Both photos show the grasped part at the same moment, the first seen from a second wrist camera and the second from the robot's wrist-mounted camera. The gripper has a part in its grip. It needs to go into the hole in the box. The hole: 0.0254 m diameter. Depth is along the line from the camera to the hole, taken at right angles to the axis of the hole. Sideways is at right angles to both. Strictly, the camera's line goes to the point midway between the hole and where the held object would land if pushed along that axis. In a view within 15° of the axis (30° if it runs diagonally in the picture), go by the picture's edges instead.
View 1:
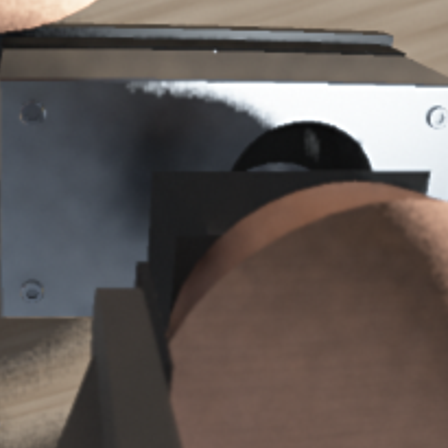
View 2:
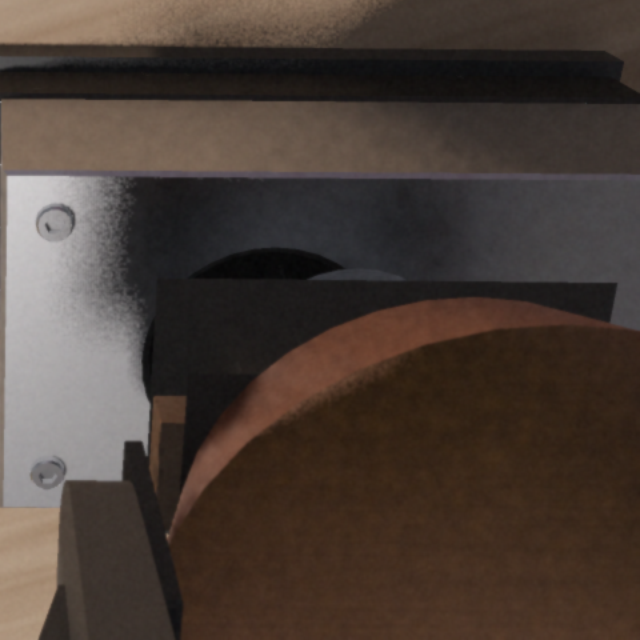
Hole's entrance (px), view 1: (300, 198)
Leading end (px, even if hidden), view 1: (262, 214)
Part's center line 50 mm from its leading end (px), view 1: (365, 388)
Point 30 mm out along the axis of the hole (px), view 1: (362, 271)
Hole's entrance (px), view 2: (264, 360)
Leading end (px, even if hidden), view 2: (331, 347)
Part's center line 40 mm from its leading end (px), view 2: (453, 551)
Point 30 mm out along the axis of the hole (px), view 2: (330, 517)
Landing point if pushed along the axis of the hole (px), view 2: (328, 341)
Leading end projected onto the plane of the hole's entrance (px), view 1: (260, 211)
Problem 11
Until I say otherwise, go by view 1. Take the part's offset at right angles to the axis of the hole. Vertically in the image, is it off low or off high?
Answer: Low
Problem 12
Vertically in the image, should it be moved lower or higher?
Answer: Higher
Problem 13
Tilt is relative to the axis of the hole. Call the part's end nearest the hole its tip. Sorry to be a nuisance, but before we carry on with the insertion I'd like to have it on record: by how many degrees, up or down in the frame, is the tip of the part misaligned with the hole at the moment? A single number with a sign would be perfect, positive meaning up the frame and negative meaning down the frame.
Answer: +3°
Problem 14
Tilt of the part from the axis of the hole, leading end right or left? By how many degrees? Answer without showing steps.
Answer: 0 deg
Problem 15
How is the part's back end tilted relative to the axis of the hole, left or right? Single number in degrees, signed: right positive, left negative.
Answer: 0
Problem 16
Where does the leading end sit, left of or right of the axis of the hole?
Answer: Left
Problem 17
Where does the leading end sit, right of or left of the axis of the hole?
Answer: Left
